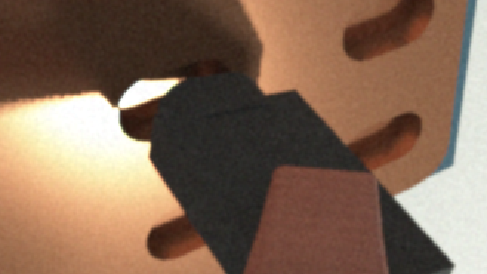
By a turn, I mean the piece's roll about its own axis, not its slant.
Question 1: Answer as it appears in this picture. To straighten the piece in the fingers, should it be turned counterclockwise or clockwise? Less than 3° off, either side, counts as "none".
counterclockwise

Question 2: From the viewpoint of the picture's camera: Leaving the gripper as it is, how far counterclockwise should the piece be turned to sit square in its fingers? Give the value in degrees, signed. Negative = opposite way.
15

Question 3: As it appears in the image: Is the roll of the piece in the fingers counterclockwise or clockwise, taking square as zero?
clockwise
